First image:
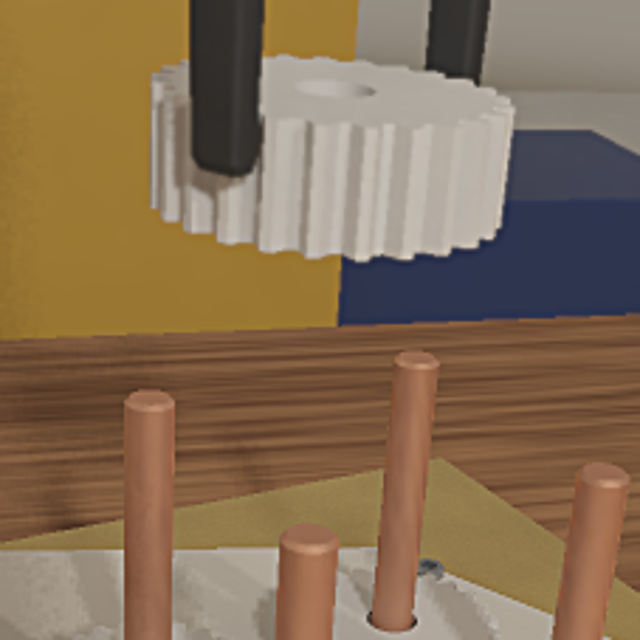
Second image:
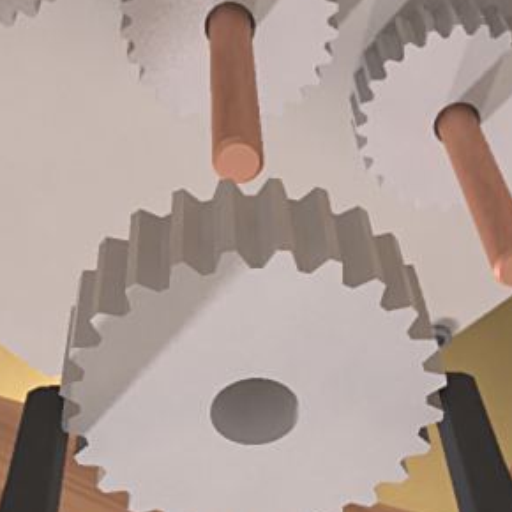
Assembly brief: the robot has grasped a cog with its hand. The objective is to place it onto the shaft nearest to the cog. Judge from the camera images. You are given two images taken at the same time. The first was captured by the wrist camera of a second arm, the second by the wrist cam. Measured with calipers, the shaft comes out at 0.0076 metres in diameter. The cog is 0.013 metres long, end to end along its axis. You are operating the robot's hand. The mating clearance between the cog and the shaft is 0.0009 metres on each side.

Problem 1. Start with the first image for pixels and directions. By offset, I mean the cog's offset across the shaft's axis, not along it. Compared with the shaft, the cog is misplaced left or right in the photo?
Left
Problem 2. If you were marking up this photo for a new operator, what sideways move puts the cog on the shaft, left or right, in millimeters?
Right, 0.7 mm
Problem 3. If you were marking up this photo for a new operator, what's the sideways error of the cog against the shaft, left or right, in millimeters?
Left, 0.7 mm
